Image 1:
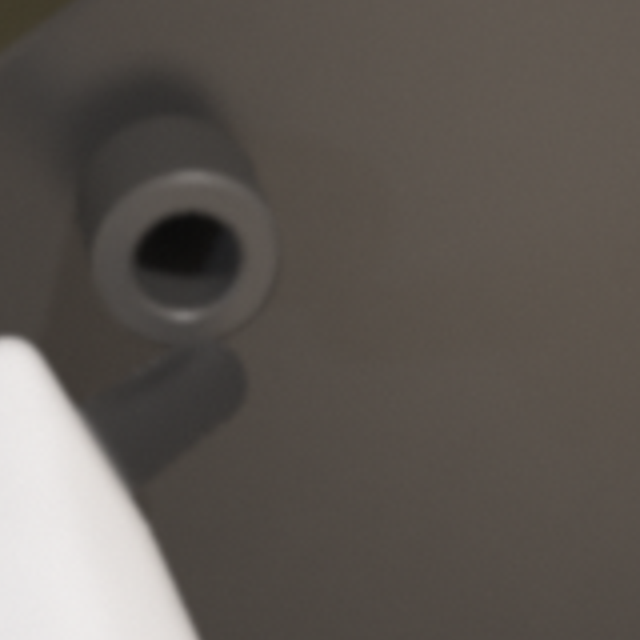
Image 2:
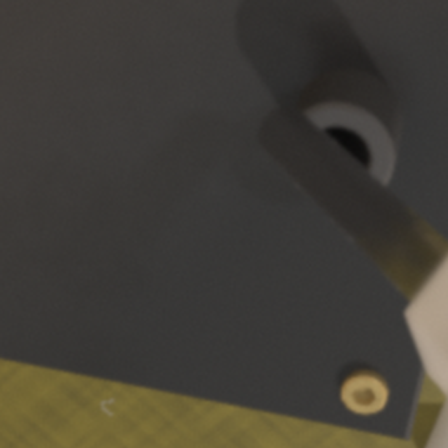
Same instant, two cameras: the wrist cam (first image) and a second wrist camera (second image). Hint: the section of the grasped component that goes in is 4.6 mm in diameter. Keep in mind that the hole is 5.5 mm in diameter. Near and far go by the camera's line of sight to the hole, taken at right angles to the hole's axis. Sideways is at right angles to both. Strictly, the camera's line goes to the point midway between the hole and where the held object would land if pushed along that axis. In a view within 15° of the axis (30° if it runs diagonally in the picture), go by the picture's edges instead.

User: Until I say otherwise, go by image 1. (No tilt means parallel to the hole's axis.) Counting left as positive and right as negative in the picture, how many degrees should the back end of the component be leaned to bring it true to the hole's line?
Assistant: -16°
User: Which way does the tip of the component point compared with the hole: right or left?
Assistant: Right
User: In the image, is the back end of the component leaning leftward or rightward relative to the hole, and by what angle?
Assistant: Leftward, 16°
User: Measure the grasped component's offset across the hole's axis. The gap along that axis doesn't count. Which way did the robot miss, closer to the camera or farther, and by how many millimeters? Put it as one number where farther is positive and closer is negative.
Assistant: +5.1 mm
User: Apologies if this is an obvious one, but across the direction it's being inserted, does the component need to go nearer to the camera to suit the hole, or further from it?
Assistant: nearer
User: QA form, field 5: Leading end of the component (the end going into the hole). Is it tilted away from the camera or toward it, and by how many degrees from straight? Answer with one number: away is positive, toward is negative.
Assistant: 22°
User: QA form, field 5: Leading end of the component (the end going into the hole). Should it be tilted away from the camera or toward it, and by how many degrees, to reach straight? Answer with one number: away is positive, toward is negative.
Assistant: -22°
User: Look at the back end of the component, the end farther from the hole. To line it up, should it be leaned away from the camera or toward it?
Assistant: Away
